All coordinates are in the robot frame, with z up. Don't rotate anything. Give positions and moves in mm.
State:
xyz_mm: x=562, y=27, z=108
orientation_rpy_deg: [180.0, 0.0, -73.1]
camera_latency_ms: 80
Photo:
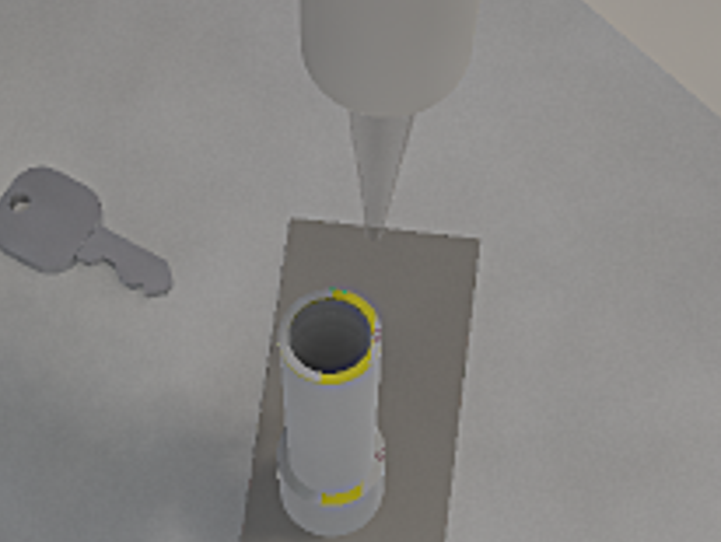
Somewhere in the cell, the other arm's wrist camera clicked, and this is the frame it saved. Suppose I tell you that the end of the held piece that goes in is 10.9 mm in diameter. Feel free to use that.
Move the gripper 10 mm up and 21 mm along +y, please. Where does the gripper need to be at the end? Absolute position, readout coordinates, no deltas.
x=562, y=48, z=118
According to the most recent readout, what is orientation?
[180.0, 0.0, -73.1]
